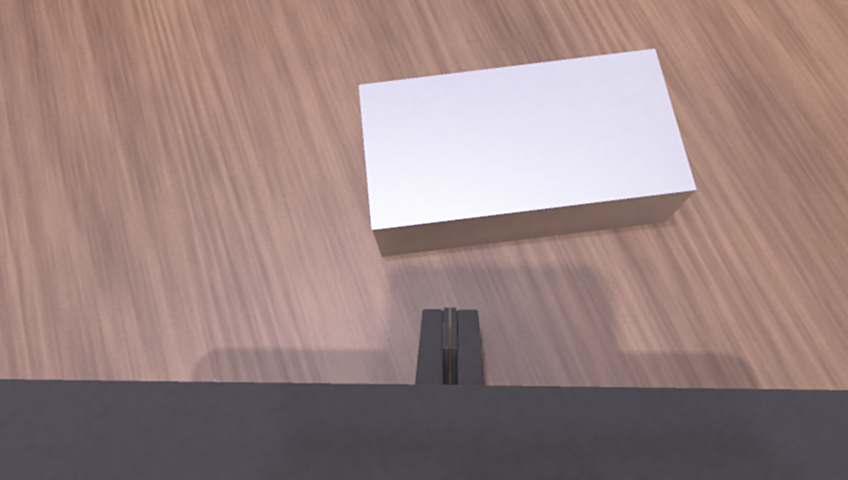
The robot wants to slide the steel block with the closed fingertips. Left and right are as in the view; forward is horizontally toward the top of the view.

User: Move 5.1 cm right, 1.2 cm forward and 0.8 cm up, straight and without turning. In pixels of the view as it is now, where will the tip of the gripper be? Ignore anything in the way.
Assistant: (688, 268)

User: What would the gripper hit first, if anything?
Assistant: Nothing

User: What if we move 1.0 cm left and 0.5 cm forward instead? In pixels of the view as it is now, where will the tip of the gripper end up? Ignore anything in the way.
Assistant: (407, 311)
